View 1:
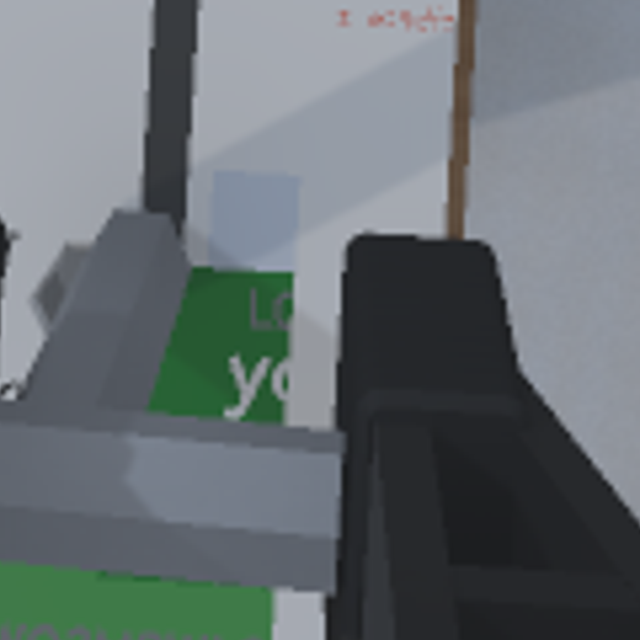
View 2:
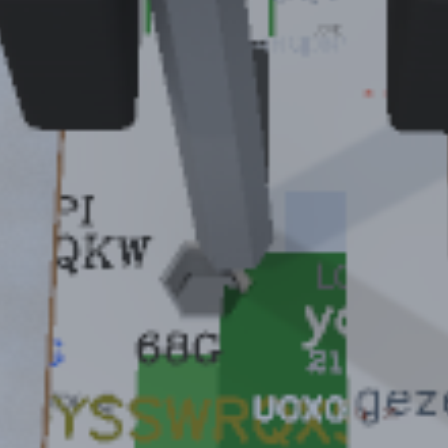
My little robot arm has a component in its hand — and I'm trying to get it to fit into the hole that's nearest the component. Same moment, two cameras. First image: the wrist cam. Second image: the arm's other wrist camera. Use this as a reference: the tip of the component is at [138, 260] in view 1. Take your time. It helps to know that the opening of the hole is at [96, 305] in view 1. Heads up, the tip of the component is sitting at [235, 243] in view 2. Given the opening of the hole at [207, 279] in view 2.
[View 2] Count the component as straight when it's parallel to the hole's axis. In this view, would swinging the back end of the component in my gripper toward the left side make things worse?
Yes

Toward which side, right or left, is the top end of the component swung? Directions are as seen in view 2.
left

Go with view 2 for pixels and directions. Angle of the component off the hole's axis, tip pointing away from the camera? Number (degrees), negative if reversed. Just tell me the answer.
-9

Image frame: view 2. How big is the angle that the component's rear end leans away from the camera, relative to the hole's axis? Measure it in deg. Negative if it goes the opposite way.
+9

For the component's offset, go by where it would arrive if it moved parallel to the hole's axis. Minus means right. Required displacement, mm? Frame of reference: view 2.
2.4 mm

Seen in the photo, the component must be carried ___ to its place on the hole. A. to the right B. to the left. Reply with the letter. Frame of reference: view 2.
B

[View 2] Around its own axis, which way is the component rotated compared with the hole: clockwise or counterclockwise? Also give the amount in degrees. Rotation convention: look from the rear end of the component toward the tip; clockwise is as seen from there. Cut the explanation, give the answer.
0 deg

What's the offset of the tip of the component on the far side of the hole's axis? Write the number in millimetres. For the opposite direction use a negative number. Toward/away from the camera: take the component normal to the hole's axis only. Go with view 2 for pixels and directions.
+2.7

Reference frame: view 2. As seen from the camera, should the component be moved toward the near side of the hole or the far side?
near
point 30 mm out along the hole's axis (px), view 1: [57, 610]
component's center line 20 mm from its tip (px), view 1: [94, 371]
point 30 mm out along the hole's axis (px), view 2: [193, 90]
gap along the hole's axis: 0.6 mm
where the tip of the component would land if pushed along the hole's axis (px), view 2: [236, 246]
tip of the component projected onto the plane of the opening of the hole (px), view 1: [139, 256]

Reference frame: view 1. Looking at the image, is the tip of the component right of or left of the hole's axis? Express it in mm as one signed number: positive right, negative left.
+2.0

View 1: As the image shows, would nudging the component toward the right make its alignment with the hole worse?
Yes
